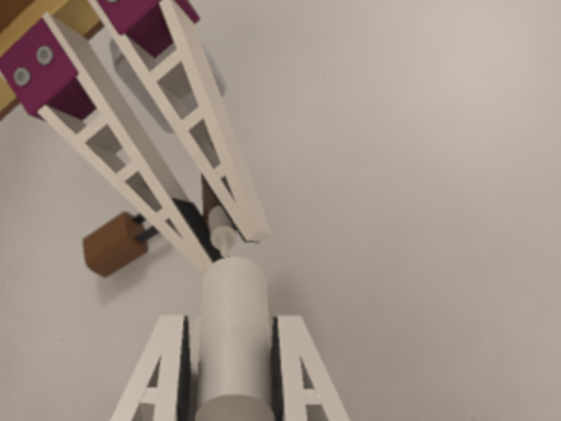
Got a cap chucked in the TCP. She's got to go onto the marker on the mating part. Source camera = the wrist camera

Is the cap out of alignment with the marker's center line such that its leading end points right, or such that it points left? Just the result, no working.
Right
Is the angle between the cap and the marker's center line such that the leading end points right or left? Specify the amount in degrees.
Right, 5°
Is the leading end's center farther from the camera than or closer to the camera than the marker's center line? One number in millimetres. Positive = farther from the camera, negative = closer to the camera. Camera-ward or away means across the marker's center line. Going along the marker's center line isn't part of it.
-6.8
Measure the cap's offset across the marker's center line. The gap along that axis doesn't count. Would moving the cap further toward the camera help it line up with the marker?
No
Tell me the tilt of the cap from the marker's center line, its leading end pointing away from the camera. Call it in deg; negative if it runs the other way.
-12
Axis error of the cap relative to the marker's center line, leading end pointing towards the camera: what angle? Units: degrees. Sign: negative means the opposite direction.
12
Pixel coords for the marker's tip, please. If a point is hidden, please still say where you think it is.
x=225, y=253
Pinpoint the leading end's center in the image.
x=234, y=281
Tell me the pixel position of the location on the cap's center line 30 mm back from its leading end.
x=234, y=400
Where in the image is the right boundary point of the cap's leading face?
x=266, y=279
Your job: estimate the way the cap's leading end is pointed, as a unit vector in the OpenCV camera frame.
[0.02, -0.69, 0.72]
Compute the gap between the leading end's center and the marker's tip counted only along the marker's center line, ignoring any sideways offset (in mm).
28.9 mm
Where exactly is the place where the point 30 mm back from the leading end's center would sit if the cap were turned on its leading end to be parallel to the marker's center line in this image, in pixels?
x=246, y=370
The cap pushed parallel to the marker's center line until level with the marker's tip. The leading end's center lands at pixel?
x=227, y=225
